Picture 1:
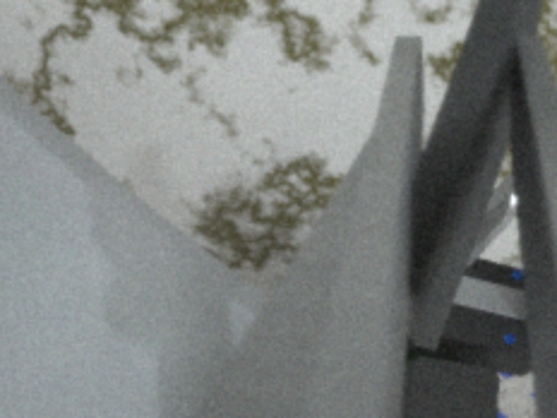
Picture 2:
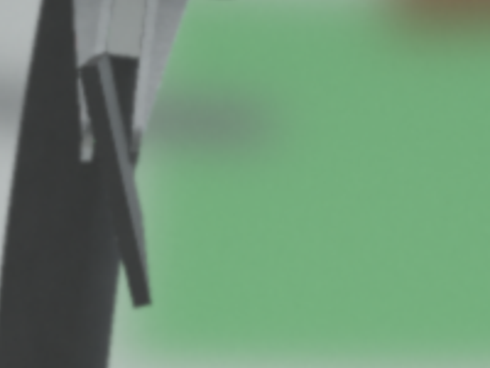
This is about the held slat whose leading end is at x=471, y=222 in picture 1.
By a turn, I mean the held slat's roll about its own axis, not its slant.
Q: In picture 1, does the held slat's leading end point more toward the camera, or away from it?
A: away

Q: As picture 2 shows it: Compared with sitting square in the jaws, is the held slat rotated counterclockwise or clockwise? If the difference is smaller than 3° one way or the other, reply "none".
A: counterclockwise

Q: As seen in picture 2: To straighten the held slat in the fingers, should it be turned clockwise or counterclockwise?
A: clockwise
